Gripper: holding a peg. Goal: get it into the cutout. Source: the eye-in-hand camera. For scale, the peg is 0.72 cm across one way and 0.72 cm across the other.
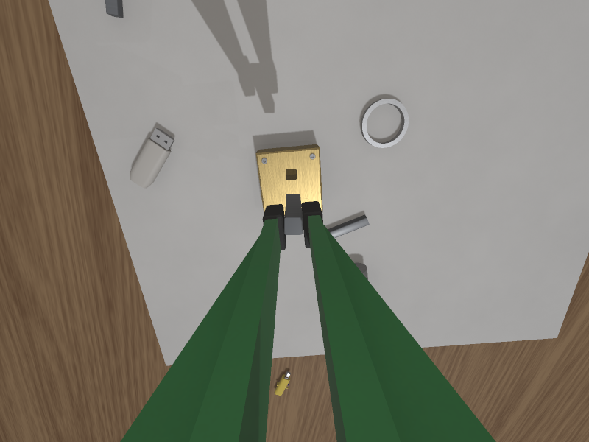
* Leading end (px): [293, 200]
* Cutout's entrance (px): [291, 174]
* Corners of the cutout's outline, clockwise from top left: [285, 169], [296, 168], [297, 179], [286, 180]
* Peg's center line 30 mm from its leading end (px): [293, 219]
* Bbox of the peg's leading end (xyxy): [286, 193, 300, 207]
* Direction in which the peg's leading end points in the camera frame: [0.00, -0.34, 0.94]
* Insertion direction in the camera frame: [-0.03, -0.38, 0.93]
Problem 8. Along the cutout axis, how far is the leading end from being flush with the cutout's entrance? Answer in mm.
Hard to tell when looking along the axis: probably 45 to 67 mm. A look from the side would help.
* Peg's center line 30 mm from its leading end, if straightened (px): [295, 222]
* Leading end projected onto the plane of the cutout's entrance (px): [291, 174]
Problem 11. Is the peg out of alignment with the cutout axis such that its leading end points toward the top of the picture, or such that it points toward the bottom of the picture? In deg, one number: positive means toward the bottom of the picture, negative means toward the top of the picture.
3
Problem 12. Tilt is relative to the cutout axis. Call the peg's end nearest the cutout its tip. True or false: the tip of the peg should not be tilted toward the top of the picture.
False
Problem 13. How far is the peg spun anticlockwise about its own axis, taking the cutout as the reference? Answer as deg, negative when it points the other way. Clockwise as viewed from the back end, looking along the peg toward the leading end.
-5
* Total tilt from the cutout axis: 3°
